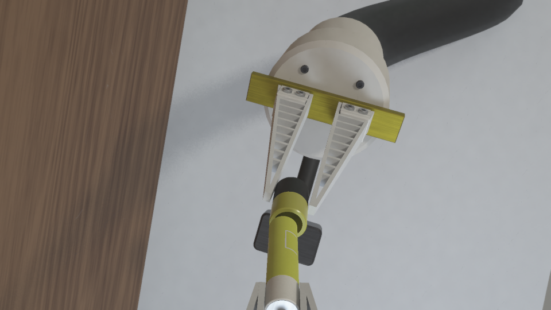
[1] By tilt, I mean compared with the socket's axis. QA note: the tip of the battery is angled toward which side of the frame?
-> Left

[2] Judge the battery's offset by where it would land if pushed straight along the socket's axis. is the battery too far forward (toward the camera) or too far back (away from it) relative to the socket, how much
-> too far forward, 1.1 mm

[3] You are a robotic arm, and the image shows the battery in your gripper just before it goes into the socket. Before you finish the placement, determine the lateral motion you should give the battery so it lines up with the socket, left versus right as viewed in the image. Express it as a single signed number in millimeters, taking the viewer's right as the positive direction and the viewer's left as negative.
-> +1.6 mm
